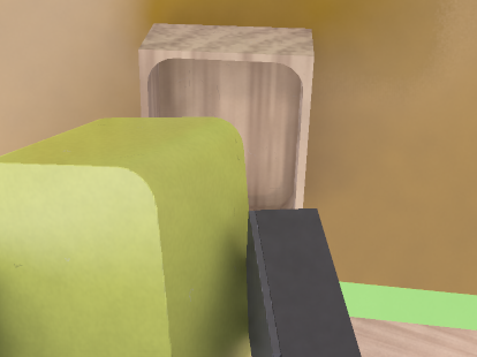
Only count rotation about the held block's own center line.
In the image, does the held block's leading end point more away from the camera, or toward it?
away
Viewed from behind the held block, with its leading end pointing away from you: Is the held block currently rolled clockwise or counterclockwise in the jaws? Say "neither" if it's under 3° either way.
counterclockwise
